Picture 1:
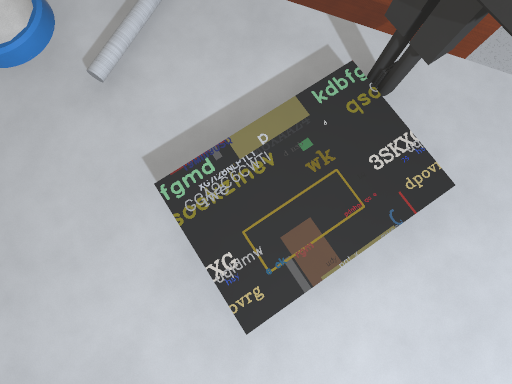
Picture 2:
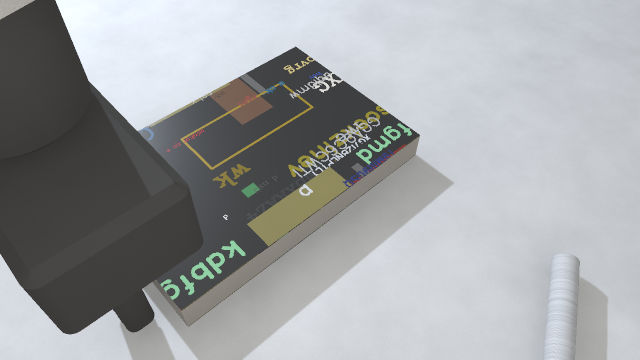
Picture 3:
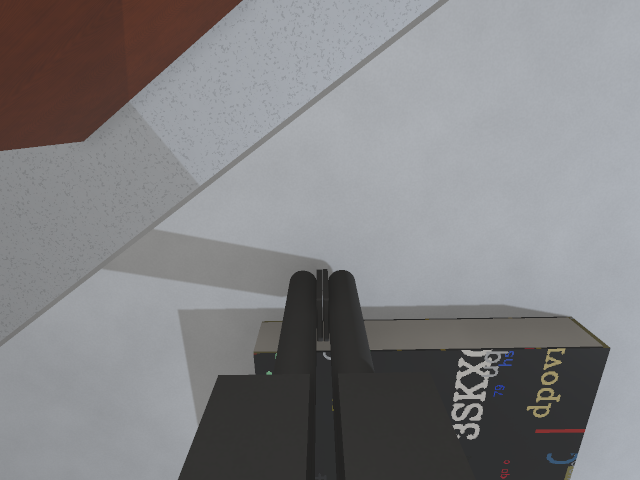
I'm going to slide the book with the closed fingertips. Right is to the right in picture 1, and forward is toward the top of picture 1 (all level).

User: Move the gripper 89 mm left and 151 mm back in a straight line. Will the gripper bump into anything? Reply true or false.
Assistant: true
